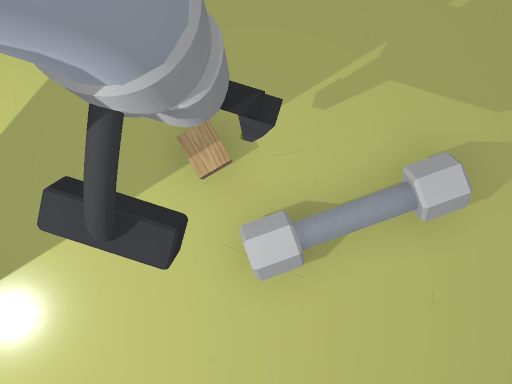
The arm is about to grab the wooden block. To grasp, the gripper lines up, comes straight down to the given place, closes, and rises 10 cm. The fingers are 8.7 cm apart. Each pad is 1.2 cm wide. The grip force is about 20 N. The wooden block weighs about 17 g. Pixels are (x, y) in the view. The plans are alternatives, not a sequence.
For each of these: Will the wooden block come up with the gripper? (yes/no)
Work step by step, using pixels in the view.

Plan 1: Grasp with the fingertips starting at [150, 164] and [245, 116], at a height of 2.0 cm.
Way in: clear.
The fingers overlap it by 0.5 cm from their tips.
Width at the pads: 3.0 cm
Once gripped, the pads press on it head-on.
Weight: about 17 g
Center of mass: [204, 149], 0.8 cm horizontally from the middle of where it's gripped
The pads can hold that.
Answer: yes

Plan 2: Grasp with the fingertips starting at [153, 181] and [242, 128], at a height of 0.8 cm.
Way in: clear.
The fingers overlap it by 1.7 cm from their tips.
Width at the pads: 2.9 cm
Once gripped, the pads press on it head-on.
Weight: about 17 g
Center of mass: [204, 149], 0.0 cm horizontally from the middle of where it's gripped
The pads can hold that.
Answer: yes

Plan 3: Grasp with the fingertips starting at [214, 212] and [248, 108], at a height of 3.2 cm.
Way in: clear.
Between the pads: nothing. They close 0.7 cm short of it.
Answer: no

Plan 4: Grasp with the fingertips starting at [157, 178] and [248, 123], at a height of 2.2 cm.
Way in: clear.
The fingers overlap it by 0.3 cm from their tips.
Width at the pads: 2.9 cm
Once gripped, the pads press on it head-on.
Weight: about 17 g
Center of mass: [204, 149], 0.1 cm horizontally from the middle of where it's gripped
The pads can hold that.
Answer: yes

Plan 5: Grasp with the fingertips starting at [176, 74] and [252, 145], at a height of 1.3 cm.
Way in: clear.
Between the pads: nothing. They close 0.4 cm to the side of it.
Answer: no

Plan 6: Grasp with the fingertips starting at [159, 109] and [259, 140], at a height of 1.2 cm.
Way in: clear.
The fingers overlap it by 1.3 cm from their tips.
They meet a corner or a slope.
That's too steep for friction to hold.
Answer: no

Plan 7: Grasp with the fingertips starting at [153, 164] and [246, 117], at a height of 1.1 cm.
Way in: clear.
The fingers overlap it by 1.4 cm from their tips.
Width at the pads: 3.0 cm
Once gripped, the pads press on it head-on.
Weight: about 17 g
Center of mass: [204, 149], 0.9 cm horizontally from the middle of where it's gripped
The pads can hold that.
Answer: yes

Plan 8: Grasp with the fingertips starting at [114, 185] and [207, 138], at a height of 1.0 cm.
Way in: a finger hits the wooden block at [210, 141].
Answer: no
